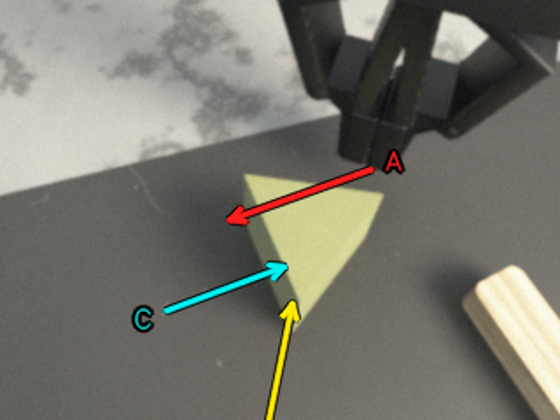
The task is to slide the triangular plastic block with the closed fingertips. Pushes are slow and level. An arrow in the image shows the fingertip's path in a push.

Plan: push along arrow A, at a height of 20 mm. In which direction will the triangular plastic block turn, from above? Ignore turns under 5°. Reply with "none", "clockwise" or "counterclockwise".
counterclockwise
